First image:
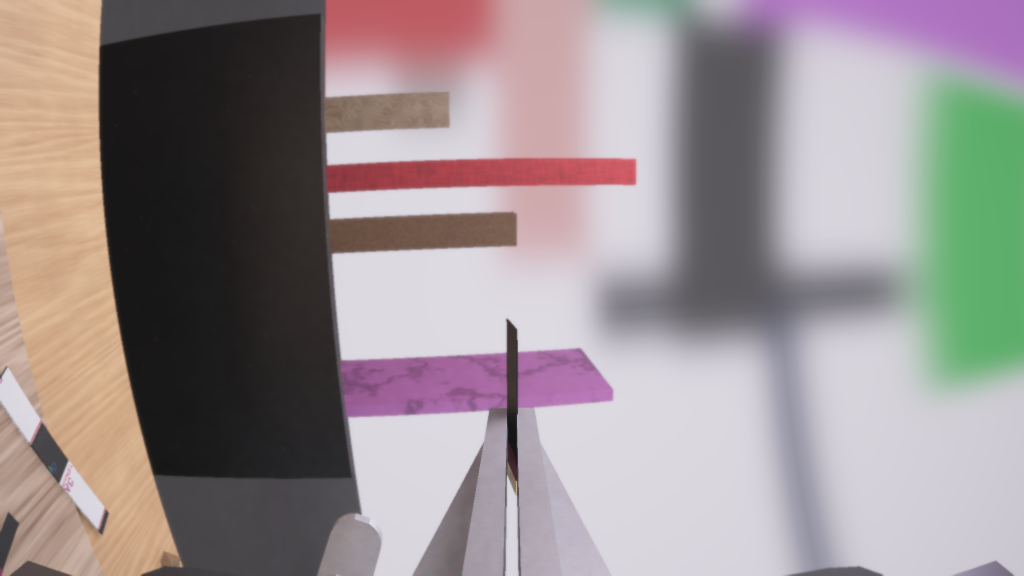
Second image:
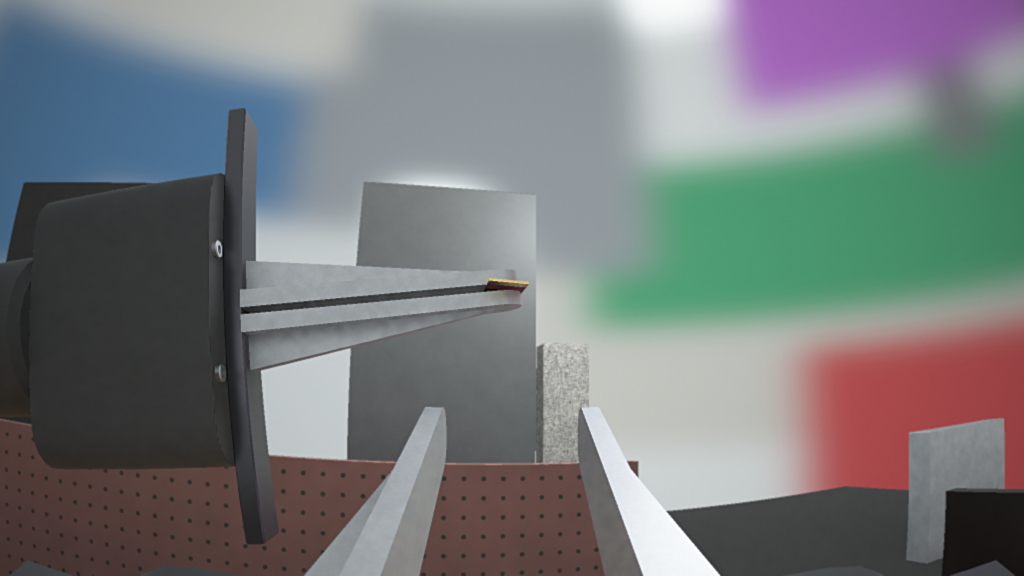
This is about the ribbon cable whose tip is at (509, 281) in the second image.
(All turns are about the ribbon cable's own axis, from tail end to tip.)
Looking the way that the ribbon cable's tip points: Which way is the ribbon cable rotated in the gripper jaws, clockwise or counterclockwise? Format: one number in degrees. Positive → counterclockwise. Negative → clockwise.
11
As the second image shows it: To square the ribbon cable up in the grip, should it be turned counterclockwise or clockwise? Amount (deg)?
counterclockwise, 11 degrees
